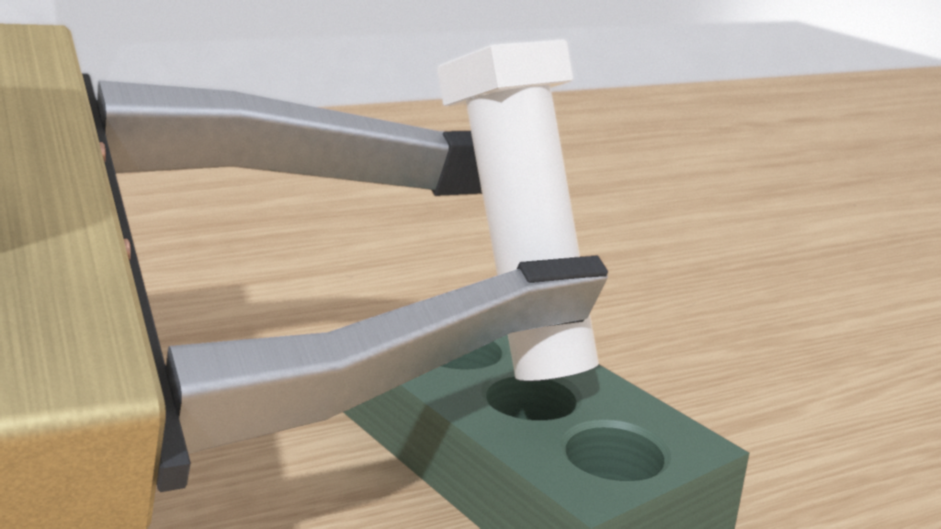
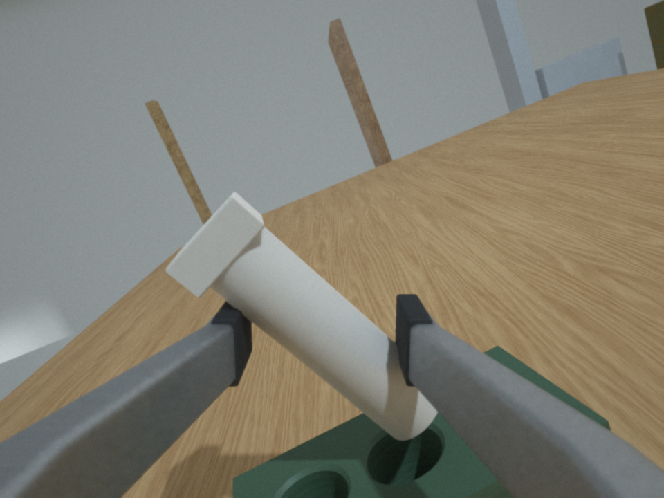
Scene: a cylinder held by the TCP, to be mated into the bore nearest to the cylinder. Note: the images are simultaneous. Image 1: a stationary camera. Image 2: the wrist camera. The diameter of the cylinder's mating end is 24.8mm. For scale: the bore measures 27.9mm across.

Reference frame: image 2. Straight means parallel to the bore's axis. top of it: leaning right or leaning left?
left

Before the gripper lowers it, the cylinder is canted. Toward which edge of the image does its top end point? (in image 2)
Left

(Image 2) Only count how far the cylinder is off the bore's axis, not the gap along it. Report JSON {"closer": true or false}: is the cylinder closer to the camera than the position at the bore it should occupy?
{"closer": false}

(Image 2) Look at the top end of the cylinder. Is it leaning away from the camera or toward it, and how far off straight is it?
Toward the camera, 2 degrees

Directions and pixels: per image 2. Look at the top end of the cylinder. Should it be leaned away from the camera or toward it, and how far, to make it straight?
Away from the camera, 2 degrees

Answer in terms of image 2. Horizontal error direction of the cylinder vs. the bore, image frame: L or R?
R

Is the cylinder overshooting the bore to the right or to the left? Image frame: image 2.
right

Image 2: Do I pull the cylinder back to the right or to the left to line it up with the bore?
left
